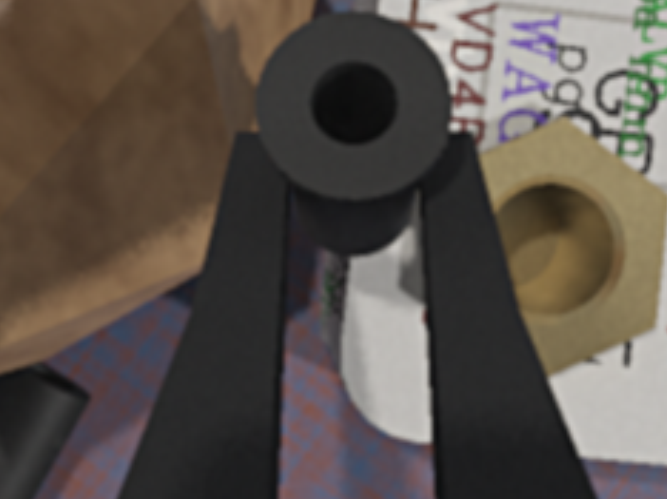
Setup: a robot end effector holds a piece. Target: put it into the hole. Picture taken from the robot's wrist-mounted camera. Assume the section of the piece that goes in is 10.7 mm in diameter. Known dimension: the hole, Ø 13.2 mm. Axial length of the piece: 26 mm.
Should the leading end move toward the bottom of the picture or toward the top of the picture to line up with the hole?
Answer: down

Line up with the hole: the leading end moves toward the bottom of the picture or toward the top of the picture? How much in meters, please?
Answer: down, 0.0060 m

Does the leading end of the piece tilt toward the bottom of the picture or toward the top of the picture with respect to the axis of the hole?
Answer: down

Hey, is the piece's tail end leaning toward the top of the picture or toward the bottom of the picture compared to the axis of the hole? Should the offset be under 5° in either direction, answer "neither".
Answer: up

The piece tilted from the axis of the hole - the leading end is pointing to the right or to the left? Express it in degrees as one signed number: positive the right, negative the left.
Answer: 5.2

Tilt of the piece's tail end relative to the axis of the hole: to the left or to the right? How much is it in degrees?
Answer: left, 5.2°
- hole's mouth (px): [551, 249]
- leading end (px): [354, 198]
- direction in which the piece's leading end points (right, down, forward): [-0.01, 0.31, 0.95]
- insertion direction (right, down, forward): [-0.11, 0.01, 0.99]

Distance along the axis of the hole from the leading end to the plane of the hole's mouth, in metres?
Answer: Can't tell exactly from nearly end-on: roughly 0.0100 to 0.0270 m. A look from the side would settle it.
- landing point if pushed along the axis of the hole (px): [339, 190]
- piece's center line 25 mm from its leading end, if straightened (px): [386, 214]
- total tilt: 18.6°
